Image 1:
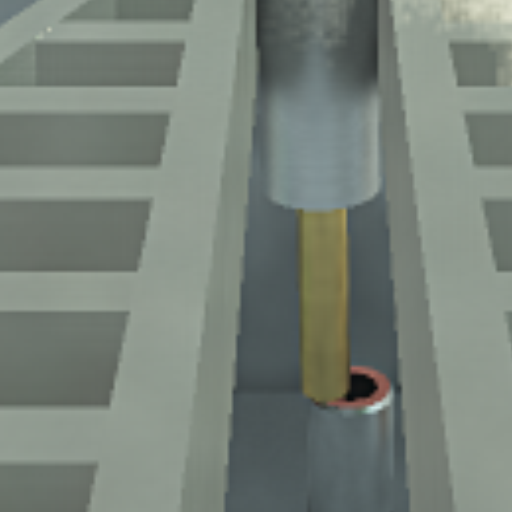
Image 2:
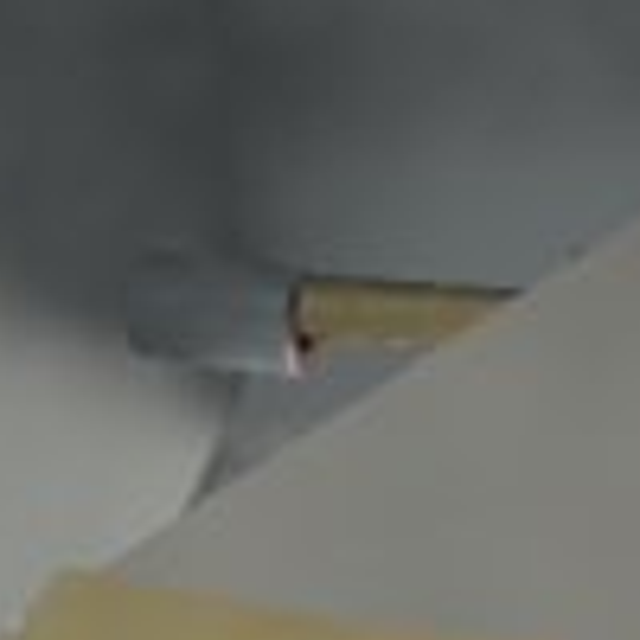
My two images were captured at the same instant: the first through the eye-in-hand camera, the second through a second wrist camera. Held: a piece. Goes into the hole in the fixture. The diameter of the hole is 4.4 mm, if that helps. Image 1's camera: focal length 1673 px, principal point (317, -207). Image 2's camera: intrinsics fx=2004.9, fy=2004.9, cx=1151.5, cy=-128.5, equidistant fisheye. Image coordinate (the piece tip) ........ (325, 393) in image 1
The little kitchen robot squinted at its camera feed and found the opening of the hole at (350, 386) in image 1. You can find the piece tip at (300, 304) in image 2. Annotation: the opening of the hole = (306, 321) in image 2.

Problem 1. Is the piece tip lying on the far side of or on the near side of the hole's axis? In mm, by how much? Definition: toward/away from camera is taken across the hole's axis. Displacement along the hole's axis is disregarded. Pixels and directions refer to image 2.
Near side, 2.2 mm

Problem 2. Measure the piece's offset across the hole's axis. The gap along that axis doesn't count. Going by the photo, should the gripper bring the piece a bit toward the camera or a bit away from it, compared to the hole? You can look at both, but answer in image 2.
A bit away from the camera, 2.2 mm.

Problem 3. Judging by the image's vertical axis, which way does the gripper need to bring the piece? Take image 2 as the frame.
Down
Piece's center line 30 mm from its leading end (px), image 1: (317, 38)
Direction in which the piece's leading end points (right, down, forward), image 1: [0.02, 0.98, 0.19]
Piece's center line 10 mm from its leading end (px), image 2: (451, 316)
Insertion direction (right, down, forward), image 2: [-0.99, -0.06, -0.11]
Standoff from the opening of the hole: 0.2 mm
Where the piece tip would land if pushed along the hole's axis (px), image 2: (297, 304)
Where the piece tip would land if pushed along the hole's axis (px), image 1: (325, 395)
